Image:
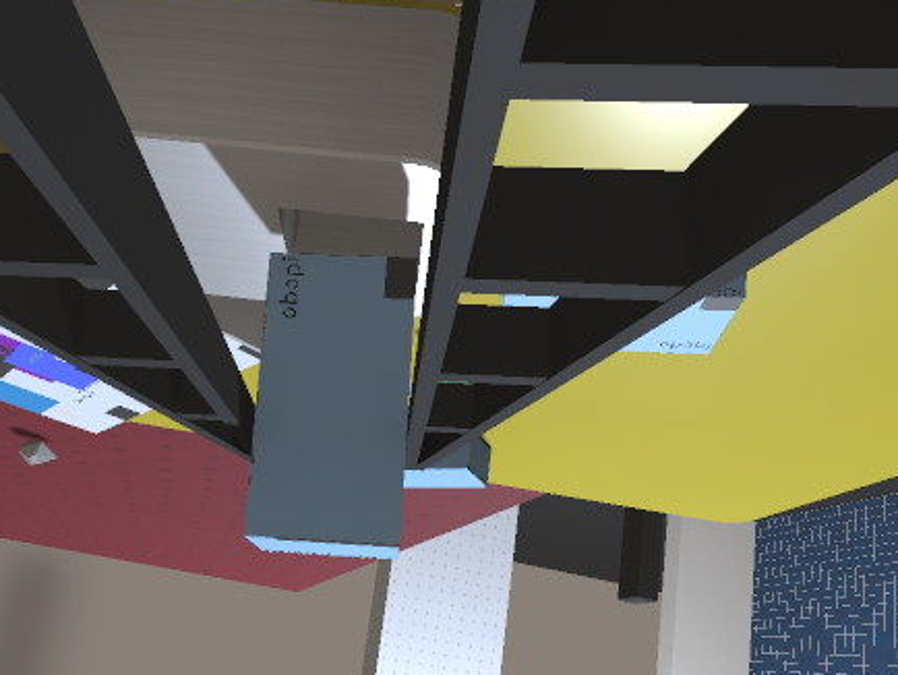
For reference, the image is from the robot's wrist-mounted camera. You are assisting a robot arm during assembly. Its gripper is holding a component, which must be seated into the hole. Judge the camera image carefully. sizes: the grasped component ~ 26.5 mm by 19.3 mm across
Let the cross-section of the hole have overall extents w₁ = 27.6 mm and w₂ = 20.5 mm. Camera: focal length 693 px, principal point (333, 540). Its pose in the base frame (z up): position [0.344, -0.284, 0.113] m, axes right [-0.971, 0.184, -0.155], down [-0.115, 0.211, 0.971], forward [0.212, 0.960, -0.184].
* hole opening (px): (351, 248)
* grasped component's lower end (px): (345, 282)
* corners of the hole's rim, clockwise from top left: (277, 207), (424, 222), (417, 284), (290, 270)
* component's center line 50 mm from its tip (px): (326, 538)
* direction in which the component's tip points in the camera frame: [0.07, -0.99, 0.14]
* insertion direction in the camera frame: [0.16, -0.97, 0.18]
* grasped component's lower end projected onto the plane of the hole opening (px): (353, 236)
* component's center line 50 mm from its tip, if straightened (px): (303, 533)
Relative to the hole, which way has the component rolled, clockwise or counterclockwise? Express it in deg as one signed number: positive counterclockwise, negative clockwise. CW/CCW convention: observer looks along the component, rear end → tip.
0
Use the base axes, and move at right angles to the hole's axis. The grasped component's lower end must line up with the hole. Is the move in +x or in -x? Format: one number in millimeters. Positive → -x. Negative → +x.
-1
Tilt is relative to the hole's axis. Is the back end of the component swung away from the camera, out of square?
Yes
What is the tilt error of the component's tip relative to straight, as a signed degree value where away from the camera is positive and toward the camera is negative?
-2°
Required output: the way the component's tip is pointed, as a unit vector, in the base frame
[0.07, -0.06, -1.00]
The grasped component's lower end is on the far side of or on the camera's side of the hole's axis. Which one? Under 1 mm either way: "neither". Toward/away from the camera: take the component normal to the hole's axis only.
camera's side
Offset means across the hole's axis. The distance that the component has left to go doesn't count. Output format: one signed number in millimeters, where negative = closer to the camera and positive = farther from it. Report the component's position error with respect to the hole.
-4
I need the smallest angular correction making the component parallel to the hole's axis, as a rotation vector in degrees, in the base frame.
[3, 4, 0]
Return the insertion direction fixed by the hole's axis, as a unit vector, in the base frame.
[0.00, 0.00, -1.00]
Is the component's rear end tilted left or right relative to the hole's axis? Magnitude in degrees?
right, 5°
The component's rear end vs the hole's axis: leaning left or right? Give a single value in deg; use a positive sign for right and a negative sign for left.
5
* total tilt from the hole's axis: 5°
